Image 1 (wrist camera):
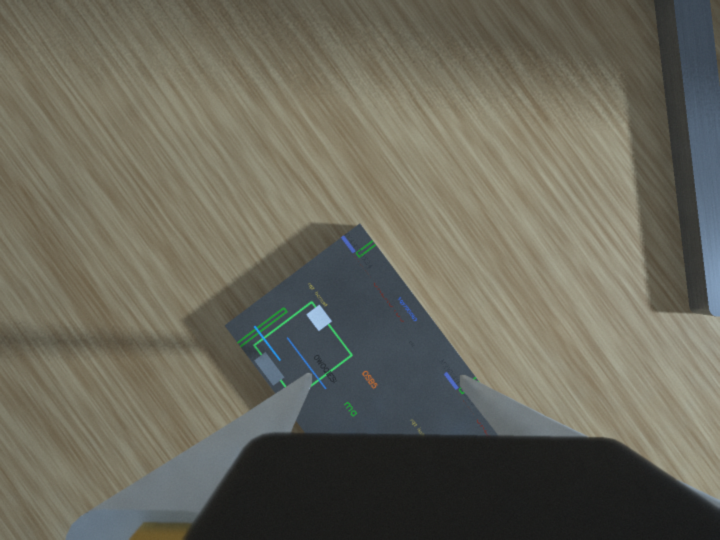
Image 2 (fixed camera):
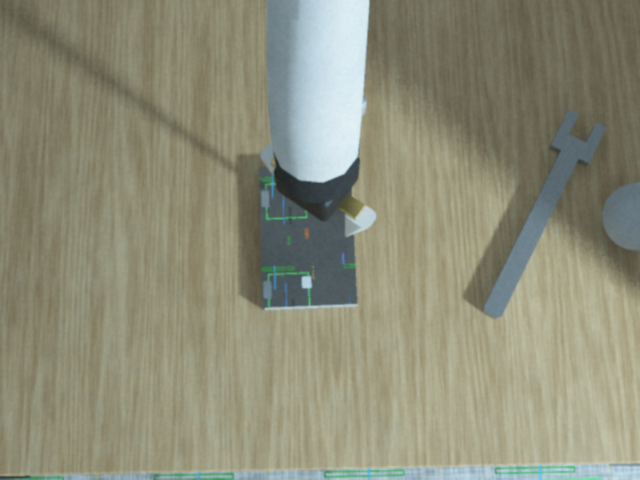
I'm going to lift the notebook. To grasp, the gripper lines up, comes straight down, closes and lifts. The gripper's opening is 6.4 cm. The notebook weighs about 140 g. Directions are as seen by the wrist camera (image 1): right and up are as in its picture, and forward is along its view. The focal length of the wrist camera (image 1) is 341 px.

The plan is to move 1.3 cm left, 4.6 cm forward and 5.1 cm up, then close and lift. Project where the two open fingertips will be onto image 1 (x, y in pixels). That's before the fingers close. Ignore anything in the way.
[299, 262] and [412, 263]

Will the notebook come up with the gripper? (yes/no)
no

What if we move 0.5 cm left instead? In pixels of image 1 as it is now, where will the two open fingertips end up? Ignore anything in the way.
[300, 378] and [448, 380]

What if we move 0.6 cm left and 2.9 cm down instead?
[297, 445] and [445, 447]

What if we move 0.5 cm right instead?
[324, 378] and [472, 380]

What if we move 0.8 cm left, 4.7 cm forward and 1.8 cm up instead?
[310, 321] and [422, 322]
